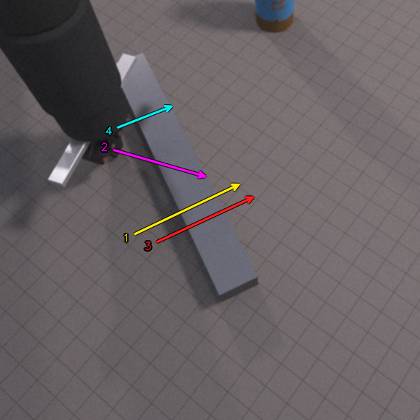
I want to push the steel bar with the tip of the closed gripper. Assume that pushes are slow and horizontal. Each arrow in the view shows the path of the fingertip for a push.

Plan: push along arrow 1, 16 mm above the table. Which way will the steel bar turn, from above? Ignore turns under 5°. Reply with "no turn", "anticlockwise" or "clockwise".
anticlockwise
